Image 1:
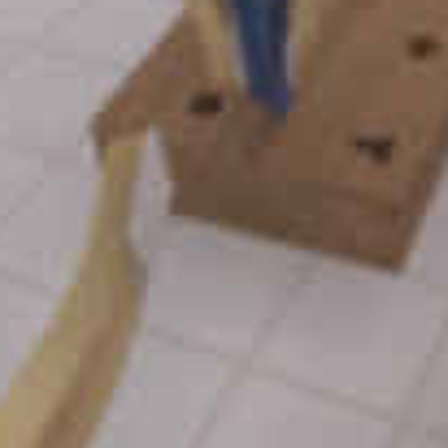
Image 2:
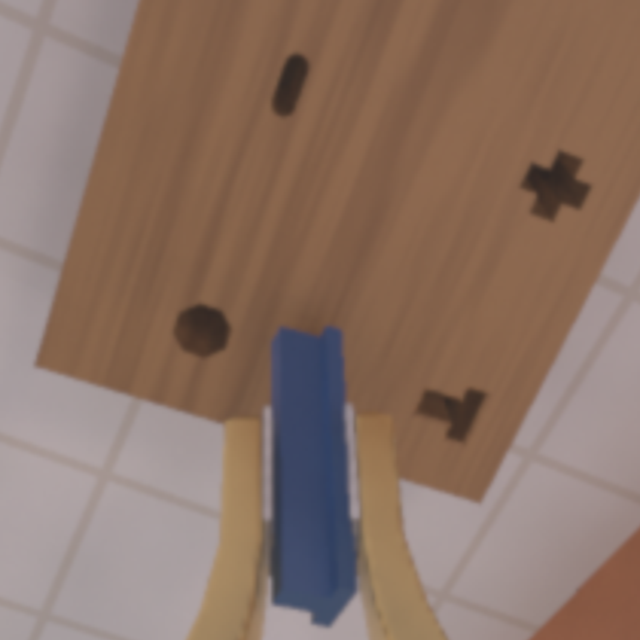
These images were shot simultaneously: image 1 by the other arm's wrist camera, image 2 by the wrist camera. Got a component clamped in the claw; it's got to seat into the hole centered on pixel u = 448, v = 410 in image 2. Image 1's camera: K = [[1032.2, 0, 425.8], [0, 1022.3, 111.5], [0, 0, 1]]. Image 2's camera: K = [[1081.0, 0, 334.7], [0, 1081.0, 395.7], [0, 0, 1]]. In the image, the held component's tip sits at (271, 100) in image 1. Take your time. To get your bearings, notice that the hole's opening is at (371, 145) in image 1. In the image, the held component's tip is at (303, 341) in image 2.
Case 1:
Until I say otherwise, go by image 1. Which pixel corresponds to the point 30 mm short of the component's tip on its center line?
(259, 15)

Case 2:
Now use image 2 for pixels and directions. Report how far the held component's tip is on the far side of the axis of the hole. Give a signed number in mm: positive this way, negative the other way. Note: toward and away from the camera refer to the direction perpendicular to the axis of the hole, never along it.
-15

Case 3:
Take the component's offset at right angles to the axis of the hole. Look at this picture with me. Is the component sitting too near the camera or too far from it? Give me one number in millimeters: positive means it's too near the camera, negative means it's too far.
+15 mm

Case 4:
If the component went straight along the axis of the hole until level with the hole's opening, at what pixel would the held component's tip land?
(303, 336)

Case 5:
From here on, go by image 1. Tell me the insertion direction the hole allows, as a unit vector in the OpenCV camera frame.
[-0.05, 0.75, 0.66]

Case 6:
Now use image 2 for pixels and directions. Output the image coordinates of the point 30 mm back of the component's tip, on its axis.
(308, 537)

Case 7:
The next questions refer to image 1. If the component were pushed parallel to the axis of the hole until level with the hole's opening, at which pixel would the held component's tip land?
(272, 107)

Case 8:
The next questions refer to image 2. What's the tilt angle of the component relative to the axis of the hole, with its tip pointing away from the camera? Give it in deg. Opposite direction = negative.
-19.5

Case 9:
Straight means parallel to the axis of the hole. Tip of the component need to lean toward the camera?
No

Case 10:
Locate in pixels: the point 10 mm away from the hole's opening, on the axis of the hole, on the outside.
(459, 448)

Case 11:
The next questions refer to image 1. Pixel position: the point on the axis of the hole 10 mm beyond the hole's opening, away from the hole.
(372, 106)

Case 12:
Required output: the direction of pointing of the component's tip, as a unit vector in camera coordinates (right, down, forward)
[-0.06, 0.48, 0.88]

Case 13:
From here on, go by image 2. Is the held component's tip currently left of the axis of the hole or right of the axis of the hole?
Left

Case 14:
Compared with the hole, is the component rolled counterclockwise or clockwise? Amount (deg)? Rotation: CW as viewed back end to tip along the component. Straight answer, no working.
Clockwise, 1.1°

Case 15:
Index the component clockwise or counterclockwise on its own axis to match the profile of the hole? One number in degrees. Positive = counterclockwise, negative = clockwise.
+1.1

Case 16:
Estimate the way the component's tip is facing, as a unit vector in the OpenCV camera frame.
[-0.04, -0.73, 0.68]

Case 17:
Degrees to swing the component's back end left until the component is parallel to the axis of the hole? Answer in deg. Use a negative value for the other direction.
-3.9

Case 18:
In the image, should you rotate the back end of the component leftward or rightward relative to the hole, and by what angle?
Rightward, 3.9°

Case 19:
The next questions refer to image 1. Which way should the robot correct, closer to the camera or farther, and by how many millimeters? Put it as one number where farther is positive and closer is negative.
-12 mm

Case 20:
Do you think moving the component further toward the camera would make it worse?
No

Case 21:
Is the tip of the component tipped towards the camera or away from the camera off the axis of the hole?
Away
